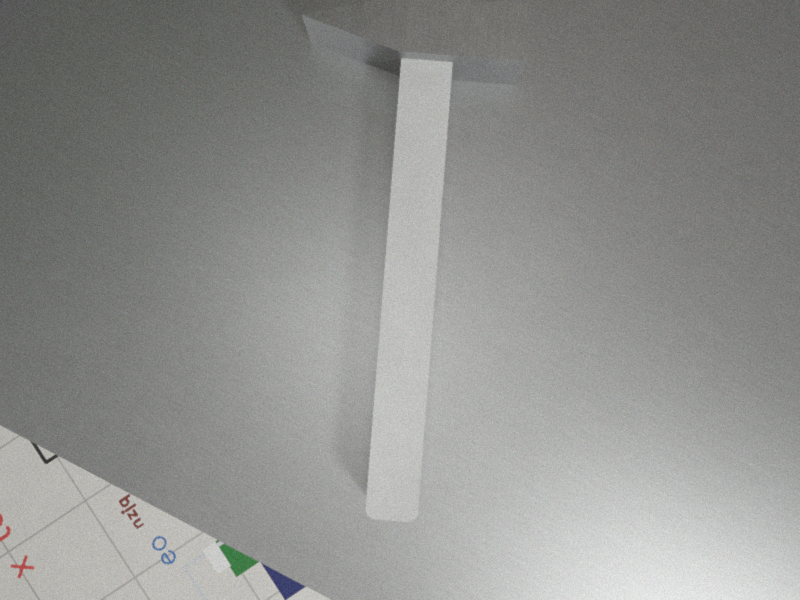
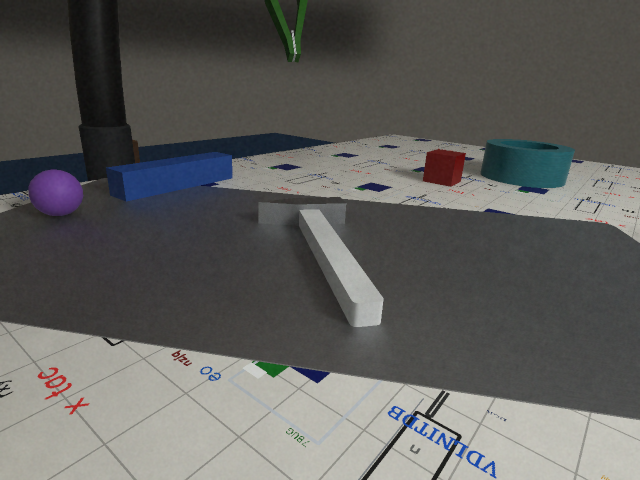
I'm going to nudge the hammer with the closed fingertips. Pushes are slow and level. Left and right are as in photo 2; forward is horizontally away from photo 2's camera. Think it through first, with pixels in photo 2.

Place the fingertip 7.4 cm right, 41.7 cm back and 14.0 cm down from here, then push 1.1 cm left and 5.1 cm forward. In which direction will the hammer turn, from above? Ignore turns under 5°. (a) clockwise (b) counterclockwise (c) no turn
Center of mass: (311, 215)
Path: (395, 363) to (361, 304)
The line of the push goes through the center of mass.
That leaves almost no lever to turn it.
Answer: c
